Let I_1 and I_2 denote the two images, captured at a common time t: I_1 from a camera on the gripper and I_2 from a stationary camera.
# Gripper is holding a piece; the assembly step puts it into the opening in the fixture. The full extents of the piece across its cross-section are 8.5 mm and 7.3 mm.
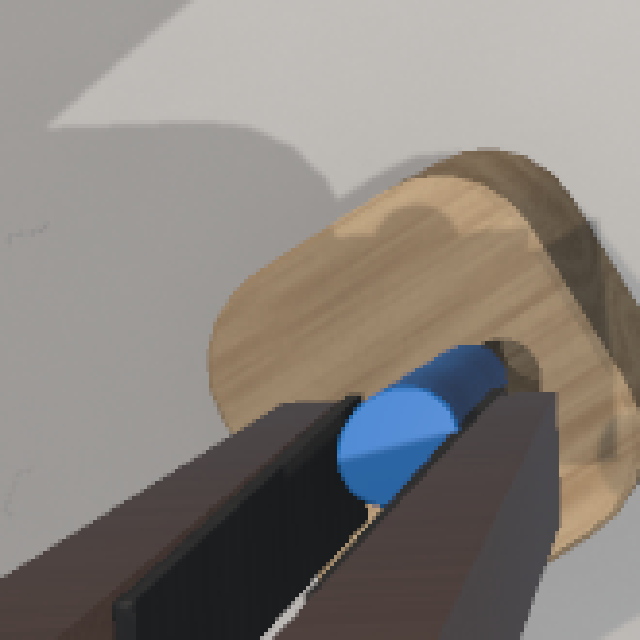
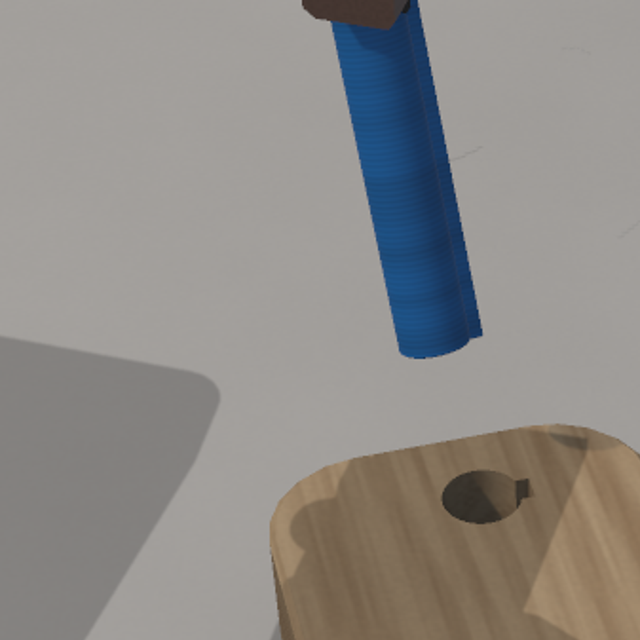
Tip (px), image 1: (464, 386)
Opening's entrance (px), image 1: (500, 380)
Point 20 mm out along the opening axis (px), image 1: (419, 459)
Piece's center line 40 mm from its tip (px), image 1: (411, 434)
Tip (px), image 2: (435, 345)
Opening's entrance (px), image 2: (481, 496)
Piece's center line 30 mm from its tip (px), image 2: (376, 55)
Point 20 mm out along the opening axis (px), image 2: (474, 345)
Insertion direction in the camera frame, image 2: [0.05, 0.73, 0.68]
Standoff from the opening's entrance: 17 mm
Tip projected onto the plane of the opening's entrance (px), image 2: (442, 470)
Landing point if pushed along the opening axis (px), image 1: (528, 328)
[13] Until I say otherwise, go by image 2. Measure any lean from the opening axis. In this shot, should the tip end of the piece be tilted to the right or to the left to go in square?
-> It should be tilted to the left.
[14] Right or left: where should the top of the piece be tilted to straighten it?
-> right
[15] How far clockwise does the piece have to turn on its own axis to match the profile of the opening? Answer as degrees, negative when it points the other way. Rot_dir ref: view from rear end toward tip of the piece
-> 2
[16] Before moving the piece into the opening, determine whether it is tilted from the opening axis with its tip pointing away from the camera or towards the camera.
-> Towards
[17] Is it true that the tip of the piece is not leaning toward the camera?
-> No
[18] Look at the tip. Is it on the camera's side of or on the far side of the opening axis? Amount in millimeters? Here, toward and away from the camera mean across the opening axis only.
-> Far side, 4 mm
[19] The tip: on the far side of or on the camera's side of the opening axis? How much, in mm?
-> Far side, 4 mm
